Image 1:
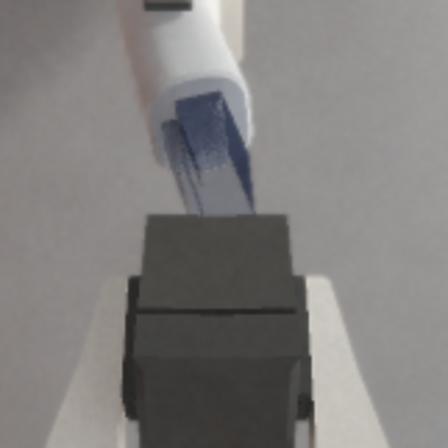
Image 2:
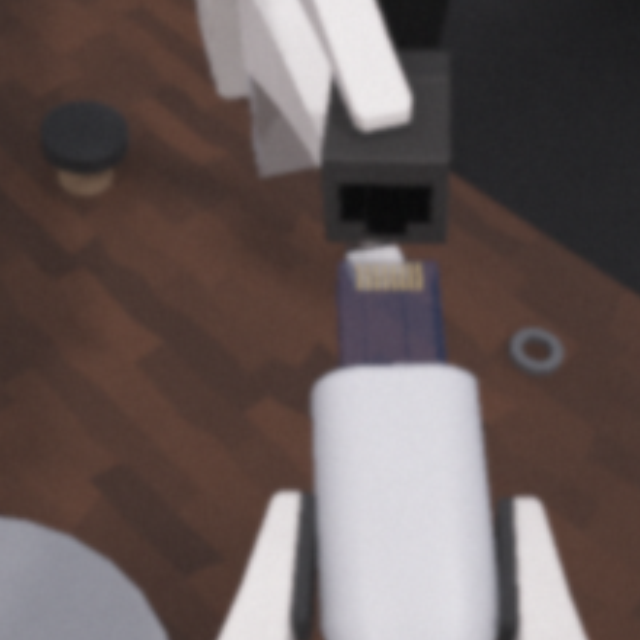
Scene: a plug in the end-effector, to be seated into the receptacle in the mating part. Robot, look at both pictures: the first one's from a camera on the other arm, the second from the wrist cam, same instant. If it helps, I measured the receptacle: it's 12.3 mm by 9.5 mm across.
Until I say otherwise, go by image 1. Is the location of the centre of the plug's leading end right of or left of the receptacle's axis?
Right
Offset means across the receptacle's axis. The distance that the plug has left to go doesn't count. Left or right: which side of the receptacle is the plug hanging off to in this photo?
right
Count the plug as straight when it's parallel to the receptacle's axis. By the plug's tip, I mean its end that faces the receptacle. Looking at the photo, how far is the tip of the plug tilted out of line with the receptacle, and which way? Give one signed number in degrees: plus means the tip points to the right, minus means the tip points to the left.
14°
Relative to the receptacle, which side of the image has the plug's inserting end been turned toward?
Right
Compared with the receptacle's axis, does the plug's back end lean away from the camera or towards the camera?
Towards
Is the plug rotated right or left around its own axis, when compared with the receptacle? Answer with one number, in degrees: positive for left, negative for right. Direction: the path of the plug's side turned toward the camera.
6
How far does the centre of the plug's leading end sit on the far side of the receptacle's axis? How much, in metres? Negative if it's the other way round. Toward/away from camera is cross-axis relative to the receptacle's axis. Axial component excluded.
-0.001
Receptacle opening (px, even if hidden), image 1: [217, 266]
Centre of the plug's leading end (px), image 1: [228, 196]
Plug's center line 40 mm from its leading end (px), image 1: [164, 32]
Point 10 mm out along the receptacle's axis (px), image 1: [217, 215]
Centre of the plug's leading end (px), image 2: [385, 272]
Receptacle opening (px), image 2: [385, 204]
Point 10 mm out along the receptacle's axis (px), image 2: [382, 260]
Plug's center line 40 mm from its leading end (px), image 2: [409, 603]
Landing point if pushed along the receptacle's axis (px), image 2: [389, 196]
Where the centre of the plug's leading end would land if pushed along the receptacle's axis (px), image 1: [229, 262]
